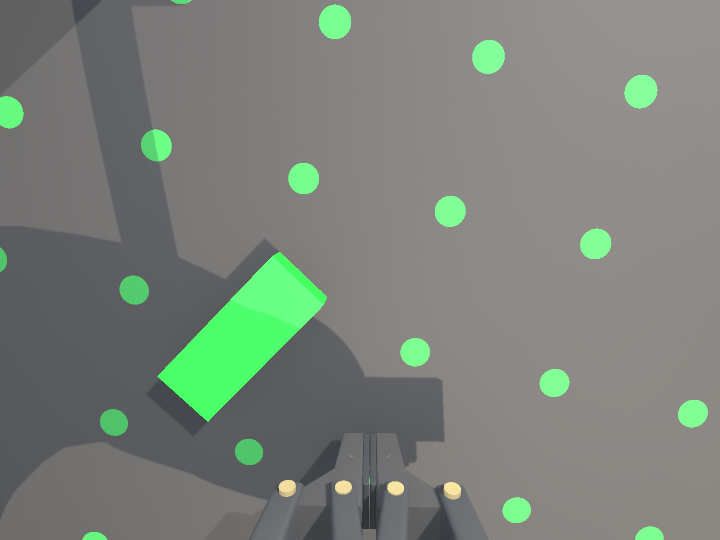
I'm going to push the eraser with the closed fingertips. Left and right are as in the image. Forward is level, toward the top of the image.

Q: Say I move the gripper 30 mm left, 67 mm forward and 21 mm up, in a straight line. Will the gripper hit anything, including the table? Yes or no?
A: No
